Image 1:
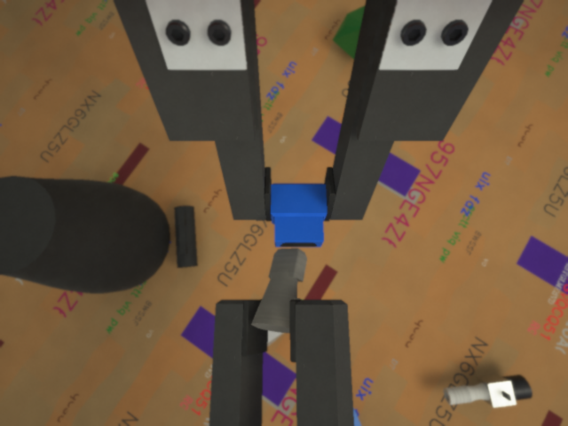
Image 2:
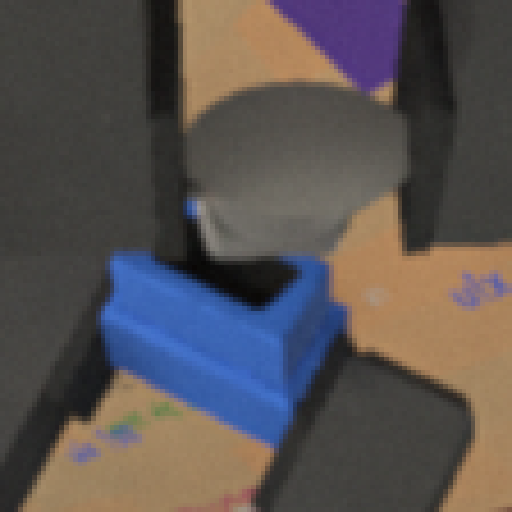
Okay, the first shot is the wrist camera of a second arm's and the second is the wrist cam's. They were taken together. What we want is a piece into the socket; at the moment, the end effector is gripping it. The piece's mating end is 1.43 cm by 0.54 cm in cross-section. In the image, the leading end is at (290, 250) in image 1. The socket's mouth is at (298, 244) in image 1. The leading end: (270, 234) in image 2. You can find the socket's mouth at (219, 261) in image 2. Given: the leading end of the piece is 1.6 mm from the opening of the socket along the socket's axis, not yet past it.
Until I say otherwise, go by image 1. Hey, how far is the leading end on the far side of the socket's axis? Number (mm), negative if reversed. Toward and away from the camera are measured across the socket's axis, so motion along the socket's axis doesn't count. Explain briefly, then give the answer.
Image 1: leading end at (290, 250), socket at (298, 244)
Image 2: leading end at (270, 234), socket at (219, 261)
Let g be the gap along the axis, d the offset away from image 1's camera, and s the offset to the right in image 1
s ≈ -3.4 mm
In image 1 it looks 2.4 mm out along the axis: 0.97 g + 0.23 d = 2.4
In image 2 it looks 2.1 mm out along the axis: 0.47 g + 0.75 d + 0.46 s = 2.1
Solving: g = 1.5 mm, d = 3.9 mm
=> +3.9
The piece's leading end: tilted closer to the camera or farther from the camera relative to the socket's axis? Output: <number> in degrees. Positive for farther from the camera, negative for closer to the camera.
+12
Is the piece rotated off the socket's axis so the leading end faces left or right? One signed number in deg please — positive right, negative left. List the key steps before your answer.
Leading end at (290, 250)
30 mm back along its center line: (273, 327)
If it were straight, that would be at (290, 330)
The difference has a component of 16.7 px left
At about 2.75 px/mm, that's 16.7 / 2.75 = 6.1 mm
Its rear end leans asin(6.1 / 30) = 12° that way, so its leading end points right
=> +12
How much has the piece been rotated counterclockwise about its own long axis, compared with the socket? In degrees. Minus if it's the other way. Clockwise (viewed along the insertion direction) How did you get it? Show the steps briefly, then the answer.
Across its leading end, its midline runs from (278, 251) to (302, 250)
Matched to the socket, that would run from (276, 248) to (303, 253)
So it's rolled about 31° counterclockwise
=> +31
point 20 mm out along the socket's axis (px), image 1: (299, 297)
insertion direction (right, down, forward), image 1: [0.00, -0.94, 0.34]
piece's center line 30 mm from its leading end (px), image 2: (299, 149)
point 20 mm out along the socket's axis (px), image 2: (209, 151)
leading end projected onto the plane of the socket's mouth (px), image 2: (270, 242)
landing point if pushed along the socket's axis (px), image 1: (290, 247)
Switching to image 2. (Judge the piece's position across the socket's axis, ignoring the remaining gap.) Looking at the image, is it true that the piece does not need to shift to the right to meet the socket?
Yes
